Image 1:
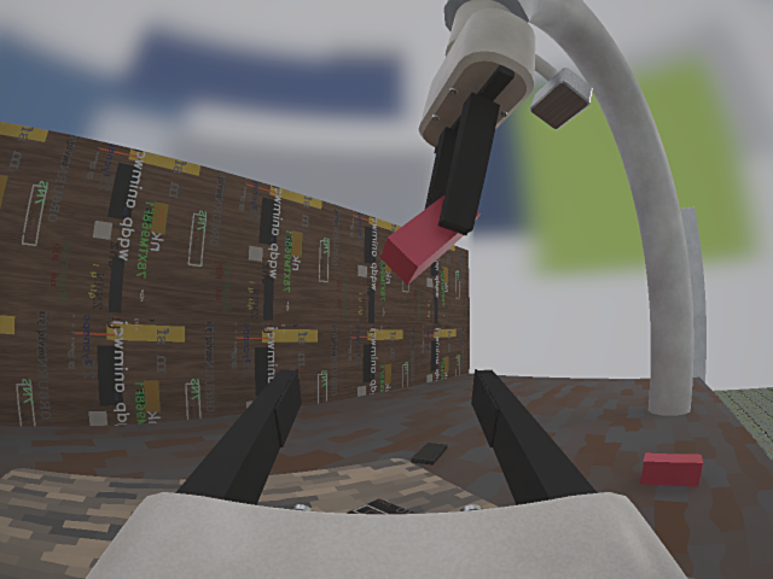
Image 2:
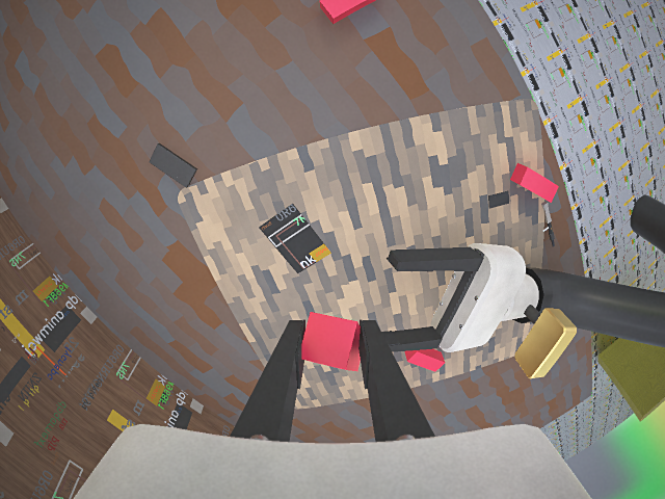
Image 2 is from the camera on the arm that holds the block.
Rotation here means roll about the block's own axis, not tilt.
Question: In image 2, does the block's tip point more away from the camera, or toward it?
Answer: Away
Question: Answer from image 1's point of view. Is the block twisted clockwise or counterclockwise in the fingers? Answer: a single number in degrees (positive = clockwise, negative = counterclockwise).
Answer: -14
